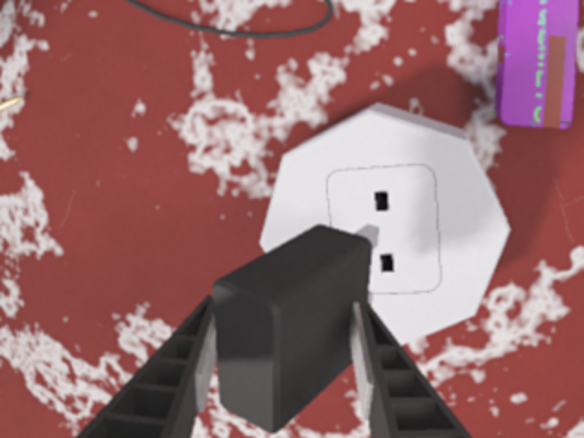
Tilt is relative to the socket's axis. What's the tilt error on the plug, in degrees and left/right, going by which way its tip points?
19° right
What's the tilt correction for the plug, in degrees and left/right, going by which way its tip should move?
19° left
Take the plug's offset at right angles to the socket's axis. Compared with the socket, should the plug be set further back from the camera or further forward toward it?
Further forward
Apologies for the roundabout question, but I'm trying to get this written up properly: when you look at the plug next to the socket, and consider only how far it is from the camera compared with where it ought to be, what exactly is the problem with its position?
It's too far from the camera
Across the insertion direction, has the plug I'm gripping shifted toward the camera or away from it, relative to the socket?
It has shifted away from the camera.
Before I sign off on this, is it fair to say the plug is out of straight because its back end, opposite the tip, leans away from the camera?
Yes
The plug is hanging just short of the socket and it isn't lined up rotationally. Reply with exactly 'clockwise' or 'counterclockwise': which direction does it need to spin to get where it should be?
counterclockwise
